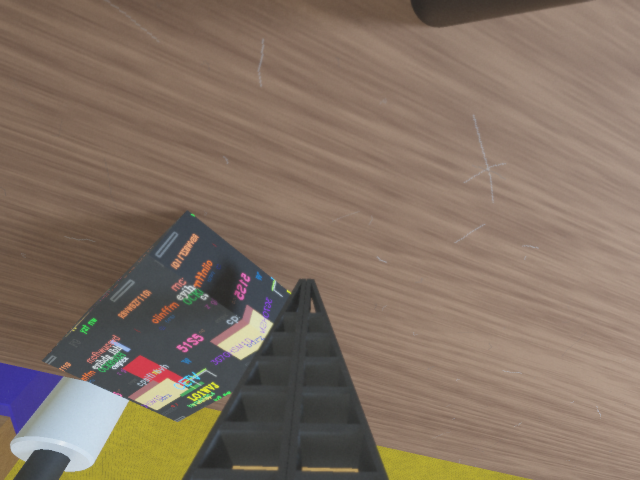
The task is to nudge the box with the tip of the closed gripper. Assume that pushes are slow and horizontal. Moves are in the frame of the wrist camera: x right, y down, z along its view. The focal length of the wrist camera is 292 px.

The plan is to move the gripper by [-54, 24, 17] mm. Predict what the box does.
It slides along with almost no turn.

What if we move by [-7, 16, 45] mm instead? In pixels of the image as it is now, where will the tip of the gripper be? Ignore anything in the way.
[300, 297]

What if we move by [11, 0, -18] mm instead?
[327, 291]

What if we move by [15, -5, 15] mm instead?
[332, 273]

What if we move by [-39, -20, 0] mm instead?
[236, 249]

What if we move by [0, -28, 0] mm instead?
[307, 235]
